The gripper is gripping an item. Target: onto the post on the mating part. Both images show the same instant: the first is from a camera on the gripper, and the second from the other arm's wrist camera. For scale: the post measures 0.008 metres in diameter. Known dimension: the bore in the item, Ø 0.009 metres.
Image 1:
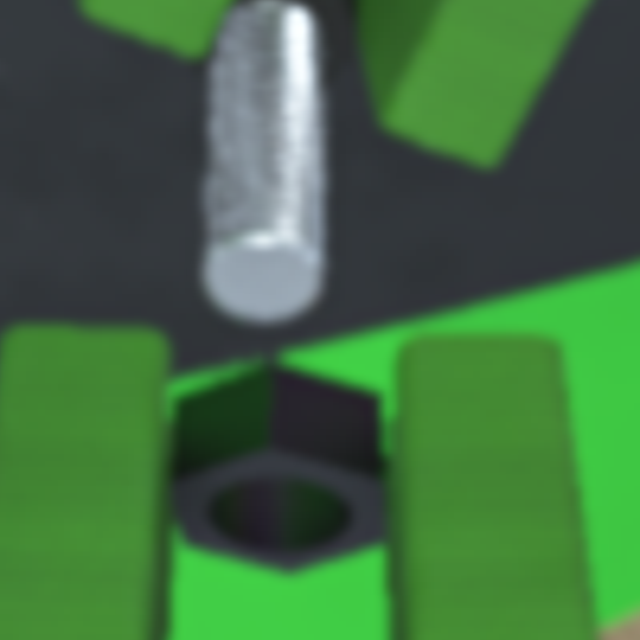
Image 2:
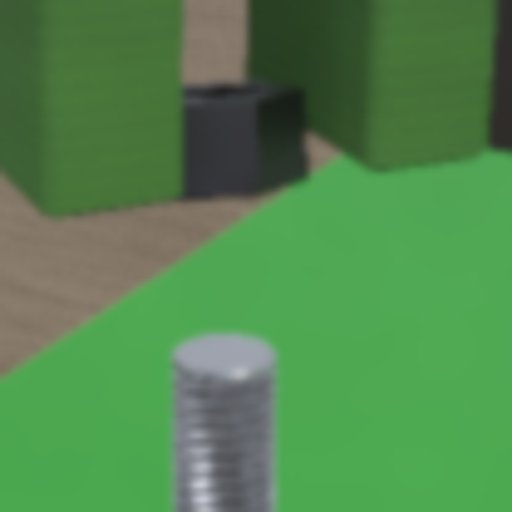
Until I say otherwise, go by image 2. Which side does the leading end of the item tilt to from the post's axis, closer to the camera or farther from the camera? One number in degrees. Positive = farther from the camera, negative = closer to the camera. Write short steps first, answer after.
Leading end at [206, 186]
10 mm back along its center line: [200, 46]
If it were straight, that would be at [206, 50]
The difference has a component of 5.0 px farther from the camera
At about 3.31 px/mm, that's 5.0 / 3.31 = 1.5 mm
Its rear end leans asin(1.5 / 10) = 9° that way, so its leading end points closer to the camera
So: -9
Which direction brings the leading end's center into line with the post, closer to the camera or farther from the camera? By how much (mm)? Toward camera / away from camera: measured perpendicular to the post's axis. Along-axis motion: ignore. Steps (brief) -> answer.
Image 2: leading end at [206, 186], post at [224, 353]
Image 1: leading end at [283, 424], post at [263, 280]
Let g be the gap along the axis, d the offset away from image 2's camera, and s the offset to the right in image 2
s ≈ -1.3 mm
In image 2 it looks 11.9 mm out along the axis: 0.92 g + 0.4 d = 11.9
In image 1 it looks 1.4 mm across the axis (right is positive): -0.4 d - 0.92 s = 1.4
Solving: g = 13.2 mm, d = -0.5 mm
So: Farther, 0.5 mm
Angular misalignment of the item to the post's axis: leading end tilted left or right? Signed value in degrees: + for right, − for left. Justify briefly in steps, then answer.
Leading end at [206, 186]
10 mm back along its center line: [200, 46]
If it were straight, that would be at [206, 50]
The difference has a component of 6.0 px left
At about 14.24 px/mm, that's 6.0 / 14.24 = 0.4 mm
Its rear end leans asin(0.4 / 10) = 2° that way, so its leading end points right
So: 2
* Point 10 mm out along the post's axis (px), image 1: [261, 387]
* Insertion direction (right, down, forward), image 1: [-0.02, -0.54, 0.84]
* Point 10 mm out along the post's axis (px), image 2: [224, 226]
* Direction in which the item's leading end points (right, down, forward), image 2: [0.04, 0.99, 0.14]
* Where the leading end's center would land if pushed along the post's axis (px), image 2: [207, 357]
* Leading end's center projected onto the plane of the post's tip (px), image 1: [285, 279]
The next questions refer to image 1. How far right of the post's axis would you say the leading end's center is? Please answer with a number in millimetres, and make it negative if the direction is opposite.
1.4
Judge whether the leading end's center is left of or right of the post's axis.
Right
